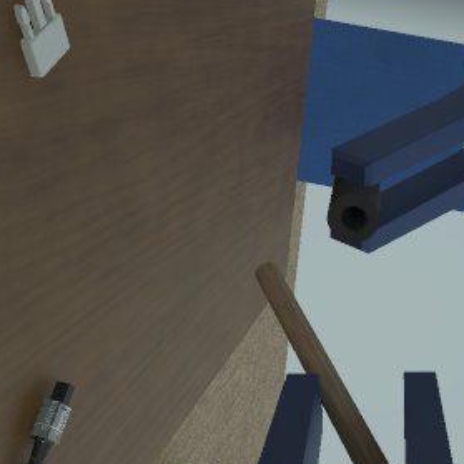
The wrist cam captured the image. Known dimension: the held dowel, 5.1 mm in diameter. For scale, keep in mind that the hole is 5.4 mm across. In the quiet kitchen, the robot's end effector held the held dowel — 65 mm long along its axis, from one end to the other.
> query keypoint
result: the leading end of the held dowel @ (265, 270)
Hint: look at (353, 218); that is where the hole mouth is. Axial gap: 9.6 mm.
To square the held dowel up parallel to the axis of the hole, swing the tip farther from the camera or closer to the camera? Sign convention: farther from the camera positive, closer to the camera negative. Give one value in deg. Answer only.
+7
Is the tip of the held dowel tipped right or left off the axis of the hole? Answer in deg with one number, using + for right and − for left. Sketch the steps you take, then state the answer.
Tip at (265, 270)
50 mm back along its center line: (363, 449)
If it were straight, that would be at (214, 418)
The difference has a component of 153.9 px right
At about 6.42 px/mm, that's 153.9 / 6.42 = 24.0 mm
Its rear end leans asin(24.0 / 50) = 29° that way, so its tip points left
So: -29
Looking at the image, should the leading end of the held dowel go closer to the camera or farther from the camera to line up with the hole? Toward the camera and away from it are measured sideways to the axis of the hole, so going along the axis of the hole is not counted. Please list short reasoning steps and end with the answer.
Tip at (265, 270), hole at (353, 218)
Gap along the axis ≈ 9.6 mm
Pushed straight in, it lands at (272, 251)
Its miss has a component of 51.0 px farther from the camera
Scale that way ≈ 4.18 px/mm
Offset = 51.0 / 4.18 = 12.2 mm
So: closer
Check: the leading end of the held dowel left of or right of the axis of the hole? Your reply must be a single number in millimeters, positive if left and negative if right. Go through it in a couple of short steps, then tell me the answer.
Tip at (265, 270), hole at (353, 218)
Gap along the axis ≈ 9.6 mm
Pushed straight in, it lands at (272, 251)
Its miss has a component of 71.1 px left
Scale that way ≈ 4.59 px/mm
Offset = 71.1 / 4.59 = 15.5 mm
So: +15.5
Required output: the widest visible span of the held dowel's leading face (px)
18
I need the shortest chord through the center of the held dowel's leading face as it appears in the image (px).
14
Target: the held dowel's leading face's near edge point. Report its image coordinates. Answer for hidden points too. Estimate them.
(267, 262)
